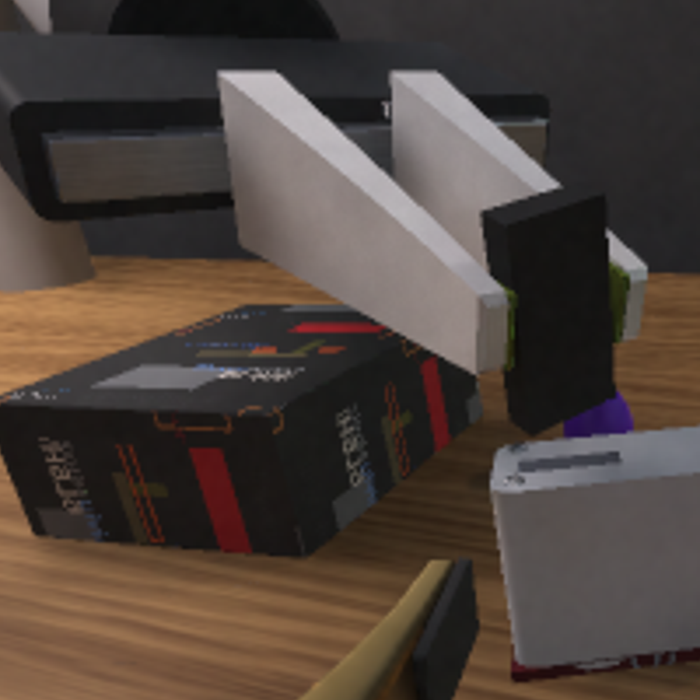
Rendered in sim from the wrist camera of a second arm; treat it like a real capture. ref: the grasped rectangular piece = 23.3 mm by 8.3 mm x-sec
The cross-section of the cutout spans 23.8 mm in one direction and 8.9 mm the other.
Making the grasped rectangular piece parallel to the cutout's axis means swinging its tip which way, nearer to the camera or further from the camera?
Nearer
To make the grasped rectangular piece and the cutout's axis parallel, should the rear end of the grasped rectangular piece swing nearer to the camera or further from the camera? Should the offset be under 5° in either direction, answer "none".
Further
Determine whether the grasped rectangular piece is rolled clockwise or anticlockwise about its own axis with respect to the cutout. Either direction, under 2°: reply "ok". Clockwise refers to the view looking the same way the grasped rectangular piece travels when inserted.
Anticlockwise
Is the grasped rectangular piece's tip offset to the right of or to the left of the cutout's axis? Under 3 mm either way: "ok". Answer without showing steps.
ok
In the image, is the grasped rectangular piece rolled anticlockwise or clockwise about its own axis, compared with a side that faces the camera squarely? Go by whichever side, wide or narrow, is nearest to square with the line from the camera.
Anticlockwise
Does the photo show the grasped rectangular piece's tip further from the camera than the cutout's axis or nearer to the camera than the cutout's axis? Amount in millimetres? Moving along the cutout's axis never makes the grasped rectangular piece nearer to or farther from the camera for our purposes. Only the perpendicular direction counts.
Can't tell exactly from this view: somewhere between 8.0 mm nearer and 4.0 mm further. A closer look or another angle would help.
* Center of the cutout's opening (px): (568,462)
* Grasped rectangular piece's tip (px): (563,408)
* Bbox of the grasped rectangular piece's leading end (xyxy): [509, 382, 615, 437]
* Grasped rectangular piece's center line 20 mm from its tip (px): (556,329)
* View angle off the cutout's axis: 72°
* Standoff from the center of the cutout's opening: 13.8 mm
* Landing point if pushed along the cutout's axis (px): (570,466)
